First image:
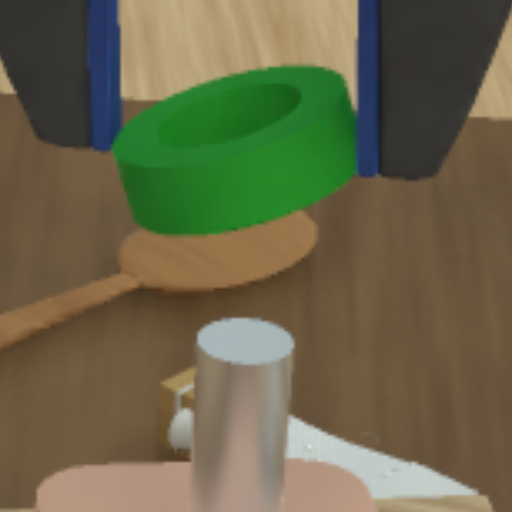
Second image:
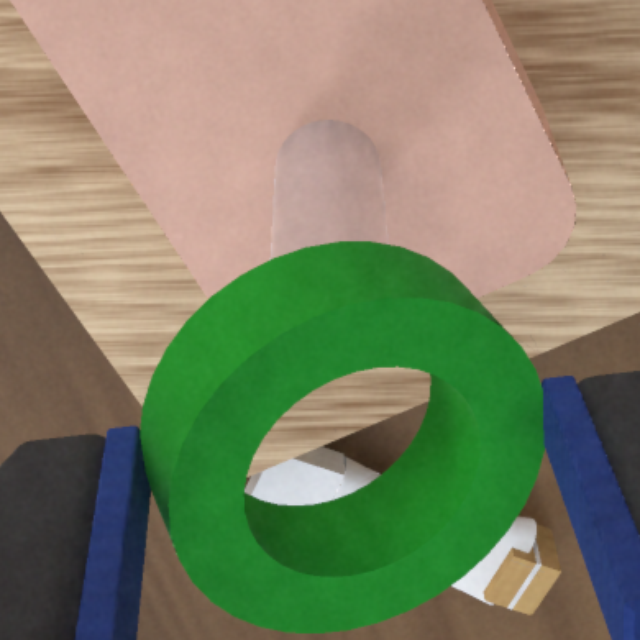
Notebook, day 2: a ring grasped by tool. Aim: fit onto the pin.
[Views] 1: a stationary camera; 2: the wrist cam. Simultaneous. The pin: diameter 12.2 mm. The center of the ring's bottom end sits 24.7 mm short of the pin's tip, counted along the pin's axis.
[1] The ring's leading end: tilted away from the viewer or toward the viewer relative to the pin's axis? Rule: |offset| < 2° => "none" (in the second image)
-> none
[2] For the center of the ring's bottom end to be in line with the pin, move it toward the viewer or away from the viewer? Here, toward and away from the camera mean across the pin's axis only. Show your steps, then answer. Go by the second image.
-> The second image: leading end at [322, 409], pin at [331, 309]
The first image: leading end at [249, 183], pin at [245, 341]
Let g be the gap along the axis, d the offset away from the second image's camera, and s the offset to the right in the second image
s ≈ -0.9 mm
In the second image it looks 7.8 mm out along the axis: 0.52 g + 0.85 d + 0.01 s = 7.8
In the first image it looks 19.0 mm out along the axis: 0.88 g + 0.45 d + 0.12 s = 19.0
Solving: g = 24.8 mm, d = -6.0 mm
Final answer: away
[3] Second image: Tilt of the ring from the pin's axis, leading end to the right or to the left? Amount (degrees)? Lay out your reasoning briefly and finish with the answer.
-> Leading end at [322, 409]
10 mm back along its center line: [368, 482]
If it were straight, that would be at [323, 489]
The difference has a component of 45.7 px to the right
At about 13.84 px/mm, that's 45.7 / 13.84 = 3.3 mm
Its back end leans asin(3.3 / 10) = 19° that way, so its leading end points to the left
Final answer: left, 19°
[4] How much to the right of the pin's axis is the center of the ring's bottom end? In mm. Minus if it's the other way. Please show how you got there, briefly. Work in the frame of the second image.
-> Leading end at [322, 409], pin at [331, 309]
Gap along the axis ≈ 24.7 mm
Pushed straight on, it lands at [320, 256]
Its miss has a component of 9.9 px to the left
Scale that way ≈ 10.54 px/mm
Offset = 9.9 / 10.54 = 0.9 mm
Final answer: -0.9
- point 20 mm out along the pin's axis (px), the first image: [253, 198]
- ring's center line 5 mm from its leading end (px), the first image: [237, 146]
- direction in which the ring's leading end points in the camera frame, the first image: [0.29, 0.92, 0.27]
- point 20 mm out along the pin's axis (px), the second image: [334, 434]
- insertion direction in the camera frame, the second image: [0.02, -0.53, 0.85]
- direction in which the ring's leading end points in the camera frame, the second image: [-0.31, -0.48, 0.82]
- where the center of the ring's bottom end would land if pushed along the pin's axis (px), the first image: [238, 363]
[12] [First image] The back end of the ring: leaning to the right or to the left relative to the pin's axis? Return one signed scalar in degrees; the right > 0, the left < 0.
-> -19
